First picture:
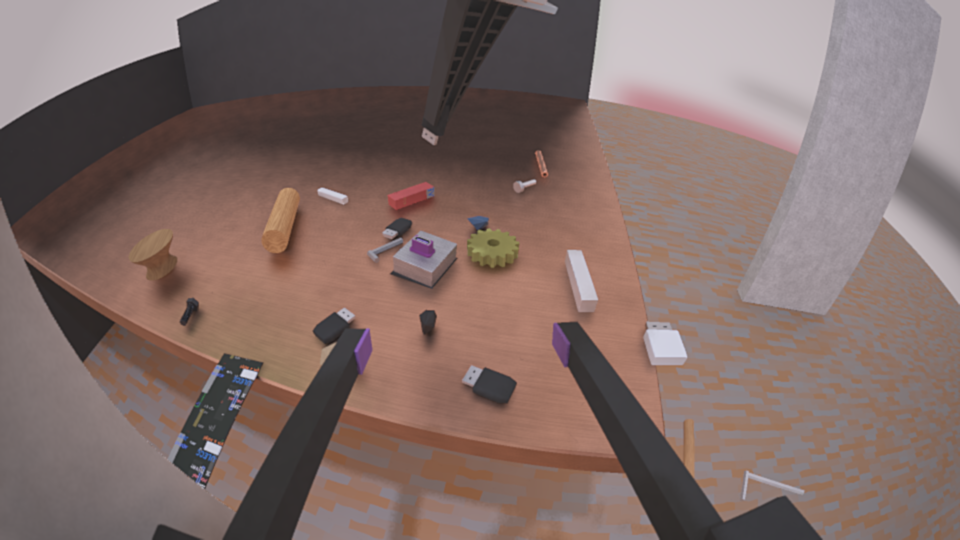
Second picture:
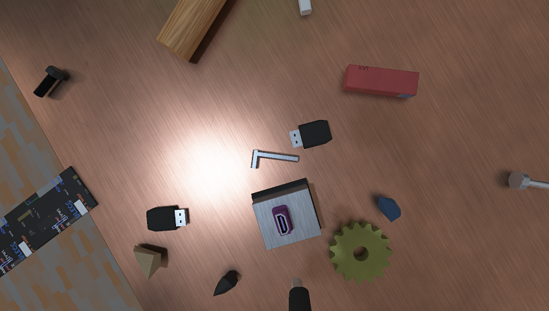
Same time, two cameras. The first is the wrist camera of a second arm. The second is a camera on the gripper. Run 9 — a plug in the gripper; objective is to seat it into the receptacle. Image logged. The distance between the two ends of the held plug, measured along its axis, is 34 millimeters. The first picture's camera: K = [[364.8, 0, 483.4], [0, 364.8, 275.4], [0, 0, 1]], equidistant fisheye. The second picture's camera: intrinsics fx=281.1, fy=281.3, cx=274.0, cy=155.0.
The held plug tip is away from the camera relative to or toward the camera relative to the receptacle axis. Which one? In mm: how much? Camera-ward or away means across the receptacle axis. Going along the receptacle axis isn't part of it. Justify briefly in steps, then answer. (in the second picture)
The second picture: tip at (296, 289), receptacle at (282, 224)
The first picture: tip at (429, 140), receptacle at (422, 240)
Let g be the gap along the axis, d the offset away from the second picture's camera, and s the offset to the right in the second picture
s ≈ 5.8 mm
In the second picture it looks 28.0 mm out along the axis: 0.33 g + 0.94 d - 0.04 s = 28.0
In the first picture it looks 76.1 mm out along the axis: 0.8 g - 0.42 d + 0.43 s = 76.1
Solving: g = 91.0 mm, d = -1.9 mm
So: toward, 1.9 mm

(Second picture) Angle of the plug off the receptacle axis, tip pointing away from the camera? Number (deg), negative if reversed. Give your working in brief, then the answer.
If it were straight, the plug would be seen about 31° from end-on
It's seen about 43° from end-on
Its rear end leans 43 - 31 = 12° away from the camera, so its tip points toward the camera
So: -12

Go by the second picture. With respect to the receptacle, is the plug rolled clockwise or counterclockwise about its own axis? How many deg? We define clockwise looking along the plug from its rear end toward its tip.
clockwise, 17°
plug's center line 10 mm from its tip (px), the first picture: (432, 129)
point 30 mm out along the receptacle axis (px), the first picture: (423, 211)
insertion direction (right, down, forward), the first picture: [-0.12, 0.74, 0.66]
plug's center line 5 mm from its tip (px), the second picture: (297, 298)
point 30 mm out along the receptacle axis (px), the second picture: (282, 239)
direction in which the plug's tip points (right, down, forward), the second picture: [0.00, -0.30, 0.95]
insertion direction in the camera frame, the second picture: [0.02, -0.10, 0.99]
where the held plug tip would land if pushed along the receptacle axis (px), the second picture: (290, 220)
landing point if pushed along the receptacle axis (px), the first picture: (425, 236)

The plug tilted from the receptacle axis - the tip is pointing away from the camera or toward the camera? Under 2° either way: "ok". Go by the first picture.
away

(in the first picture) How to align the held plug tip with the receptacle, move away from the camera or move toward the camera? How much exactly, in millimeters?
toward, 5.6 mm

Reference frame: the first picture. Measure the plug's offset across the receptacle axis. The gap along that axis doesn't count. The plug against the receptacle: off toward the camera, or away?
away
